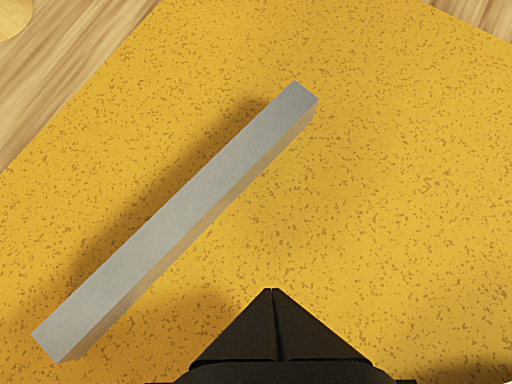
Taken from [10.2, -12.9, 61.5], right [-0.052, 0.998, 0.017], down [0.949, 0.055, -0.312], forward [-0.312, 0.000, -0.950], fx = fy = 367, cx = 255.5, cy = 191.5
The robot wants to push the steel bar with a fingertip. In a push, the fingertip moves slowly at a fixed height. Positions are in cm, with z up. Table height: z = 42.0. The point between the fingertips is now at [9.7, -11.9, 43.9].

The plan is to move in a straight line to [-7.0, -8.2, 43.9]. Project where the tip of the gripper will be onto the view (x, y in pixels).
[343, 16]

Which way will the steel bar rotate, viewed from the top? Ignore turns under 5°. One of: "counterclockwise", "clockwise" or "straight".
straight
